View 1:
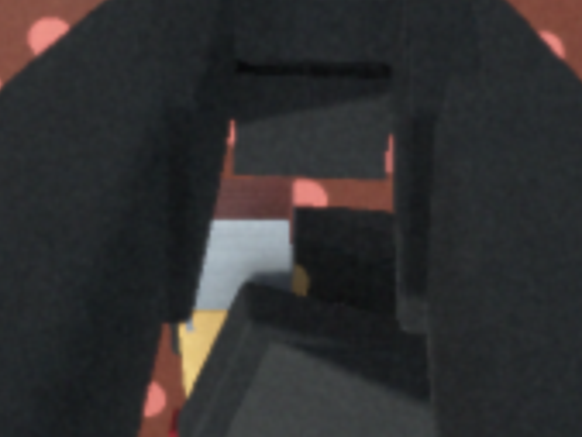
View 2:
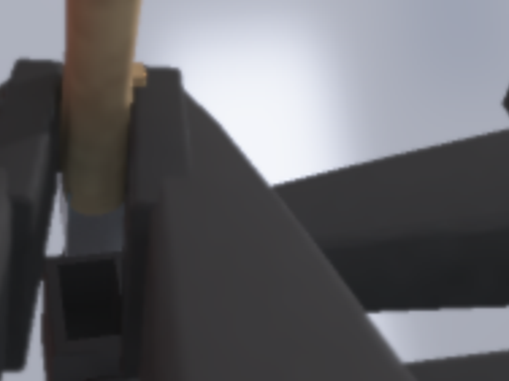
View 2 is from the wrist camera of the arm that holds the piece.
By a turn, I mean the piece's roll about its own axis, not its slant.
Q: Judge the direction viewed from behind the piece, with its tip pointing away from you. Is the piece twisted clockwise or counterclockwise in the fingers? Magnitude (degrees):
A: Counterclockwise, 11 degrees
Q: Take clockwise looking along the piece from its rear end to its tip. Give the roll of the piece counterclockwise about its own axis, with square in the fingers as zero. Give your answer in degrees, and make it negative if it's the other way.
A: 11
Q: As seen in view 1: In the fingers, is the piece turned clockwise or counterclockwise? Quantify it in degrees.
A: Clockwise, 11 degrees
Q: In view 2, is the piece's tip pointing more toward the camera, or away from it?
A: Away
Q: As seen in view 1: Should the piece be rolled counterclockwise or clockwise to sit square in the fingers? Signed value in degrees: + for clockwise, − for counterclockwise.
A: -11
